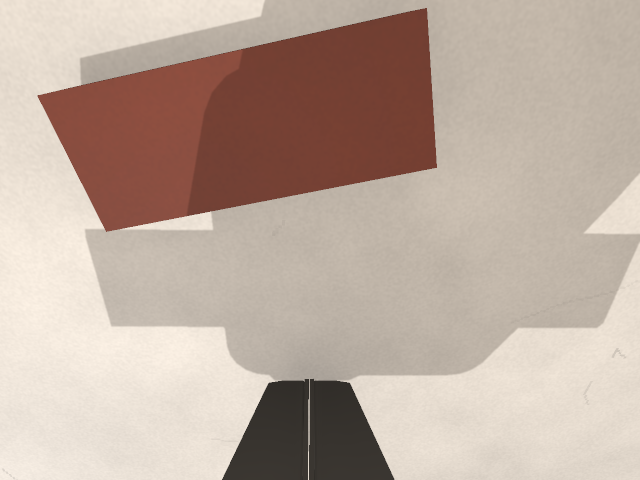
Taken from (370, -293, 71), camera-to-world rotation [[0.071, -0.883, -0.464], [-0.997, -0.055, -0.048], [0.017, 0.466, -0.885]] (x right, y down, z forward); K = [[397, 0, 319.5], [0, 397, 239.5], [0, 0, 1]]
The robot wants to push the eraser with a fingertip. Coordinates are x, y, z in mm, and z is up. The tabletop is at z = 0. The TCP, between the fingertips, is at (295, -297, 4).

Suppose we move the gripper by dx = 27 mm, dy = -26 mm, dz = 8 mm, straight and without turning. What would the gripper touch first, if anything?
Nothing

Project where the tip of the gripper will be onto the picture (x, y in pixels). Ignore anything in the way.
(454, 329)

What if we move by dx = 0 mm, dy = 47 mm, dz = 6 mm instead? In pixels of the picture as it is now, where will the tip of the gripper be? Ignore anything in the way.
(91, 401)

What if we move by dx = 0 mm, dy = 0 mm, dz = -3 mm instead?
(309, 378)
